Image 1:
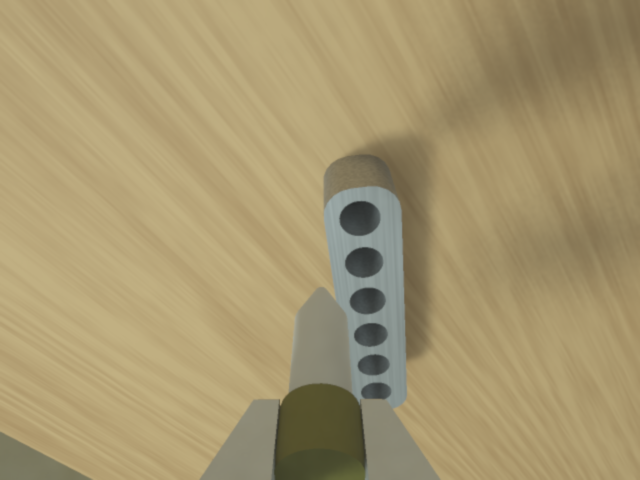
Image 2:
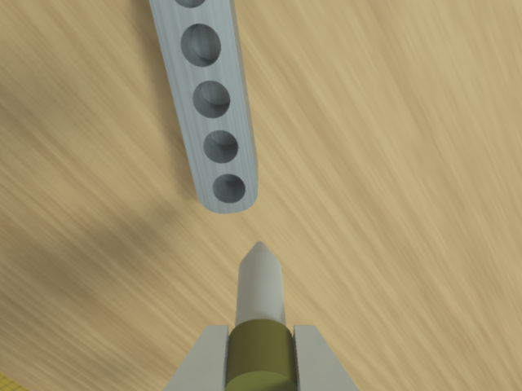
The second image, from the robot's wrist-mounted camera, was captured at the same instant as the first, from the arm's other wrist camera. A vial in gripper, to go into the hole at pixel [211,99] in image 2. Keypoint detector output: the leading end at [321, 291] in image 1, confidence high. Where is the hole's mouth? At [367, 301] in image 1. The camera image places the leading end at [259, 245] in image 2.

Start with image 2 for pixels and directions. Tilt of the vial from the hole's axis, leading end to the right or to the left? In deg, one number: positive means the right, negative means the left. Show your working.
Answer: Leading end at [259, 245]
30 mm back along its center line: [260, 314]
If it were straight, that would be at [259, 311]
The difference has a component of 1.9 px to the right
At about 3.67 px/mm, that's 1.9 / 3.67 = 0.5 mm
Its rear end leans asin(0.5 / 30) = 1° that way, so its leading end points to the left
Answer: -1
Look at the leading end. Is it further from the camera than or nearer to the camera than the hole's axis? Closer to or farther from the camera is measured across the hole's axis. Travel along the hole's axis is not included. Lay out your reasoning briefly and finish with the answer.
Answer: Image 2: leading end at [259, 245], hole at [211, 99]
Image 1: leading end at [321, 291], hole at [367, 301]
Let g be the gap along the axis, d the offset away from image 2's camera, and s the offset to the right in image 2
s ≈ 26.3 mm
In image 2 it looks 34.0 mm out along the axis: 0.26 g + 0.9 d - 0.34 s = 34.0
In image 1 it looks -4.1 mm out along the axis: 0.68 g - 0.69 d - 0.25 s = -4.1
Solving: g = 40.3 mm, d = 36.1 mm
Answer: further
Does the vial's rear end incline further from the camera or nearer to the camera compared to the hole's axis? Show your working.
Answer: If it were straight, the vial would be seen about 36° from end-on
It's seen about 39° from end-on
Its rear end leans 39 - 36 = 3° further from the camera, so its leading end points nearer to the camera
Answer: further
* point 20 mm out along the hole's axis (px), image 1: [372, 338]
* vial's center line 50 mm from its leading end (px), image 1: [319, 467]
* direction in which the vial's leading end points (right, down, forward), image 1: [0.01, -0.52, 0.85]
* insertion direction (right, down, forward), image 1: [0.00, -0.56, 0.83]
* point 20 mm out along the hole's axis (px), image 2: [204, 113]
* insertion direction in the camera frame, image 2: [0.00, -0.47, 0.88]
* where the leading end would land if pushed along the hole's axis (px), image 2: [260, 191]
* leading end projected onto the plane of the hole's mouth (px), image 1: [321, 216]
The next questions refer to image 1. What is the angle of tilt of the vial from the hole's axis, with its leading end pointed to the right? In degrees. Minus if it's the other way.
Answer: 0
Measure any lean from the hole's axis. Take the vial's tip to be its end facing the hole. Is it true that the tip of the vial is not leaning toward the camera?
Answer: Yes
